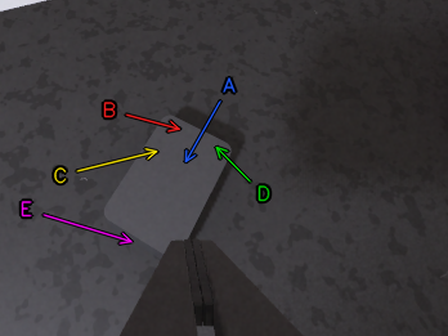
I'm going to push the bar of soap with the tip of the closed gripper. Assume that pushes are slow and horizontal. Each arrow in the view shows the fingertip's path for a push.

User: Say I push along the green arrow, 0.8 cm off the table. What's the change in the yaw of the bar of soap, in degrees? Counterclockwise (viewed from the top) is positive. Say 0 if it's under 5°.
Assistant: 18
